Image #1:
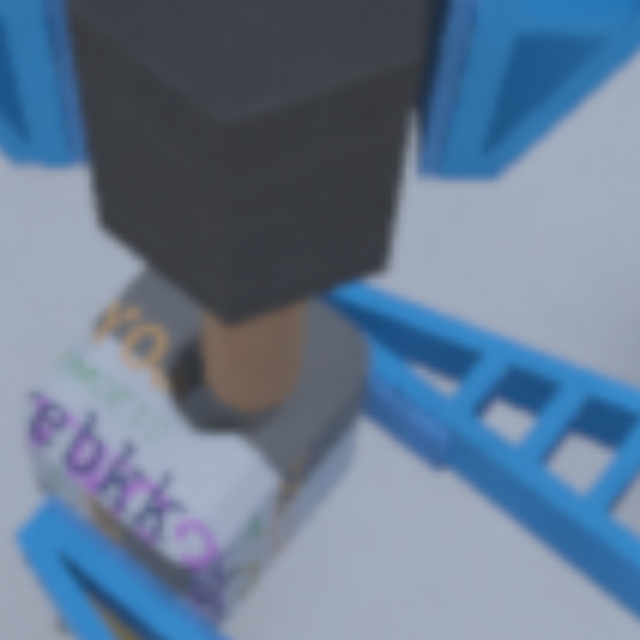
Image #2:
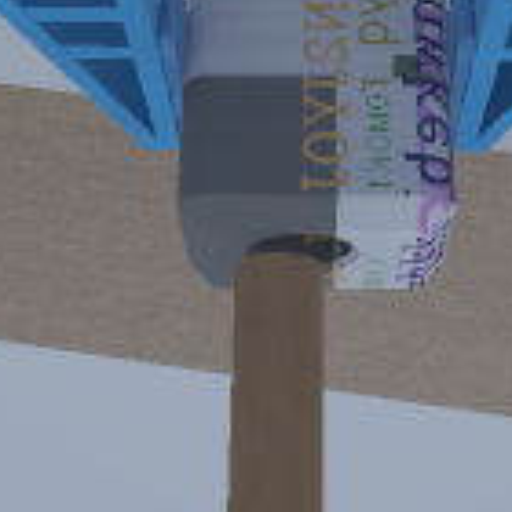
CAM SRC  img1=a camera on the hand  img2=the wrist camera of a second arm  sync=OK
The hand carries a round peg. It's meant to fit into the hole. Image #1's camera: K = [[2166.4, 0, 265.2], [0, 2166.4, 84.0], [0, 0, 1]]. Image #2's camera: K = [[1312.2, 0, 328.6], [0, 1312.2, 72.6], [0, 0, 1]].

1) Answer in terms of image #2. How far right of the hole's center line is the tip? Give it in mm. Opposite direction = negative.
-2.3
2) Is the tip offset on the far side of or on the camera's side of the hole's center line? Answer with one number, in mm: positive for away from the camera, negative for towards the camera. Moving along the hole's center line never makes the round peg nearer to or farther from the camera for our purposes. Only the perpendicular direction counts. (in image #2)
-1.4
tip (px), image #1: [253, 363]
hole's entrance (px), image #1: [223, 379]
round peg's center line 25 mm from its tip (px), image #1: [254, 256]
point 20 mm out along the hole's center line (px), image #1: [224, 298]
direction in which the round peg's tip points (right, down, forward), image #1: [-0.01, 0.44, 0.90]
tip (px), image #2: [279, 267]
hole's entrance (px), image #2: [302, 254]
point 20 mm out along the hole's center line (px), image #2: [300, 462]
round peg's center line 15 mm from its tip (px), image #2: [276, 424]
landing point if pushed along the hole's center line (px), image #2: [279, 249]
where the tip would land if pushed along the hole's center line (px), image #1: [252, 370]
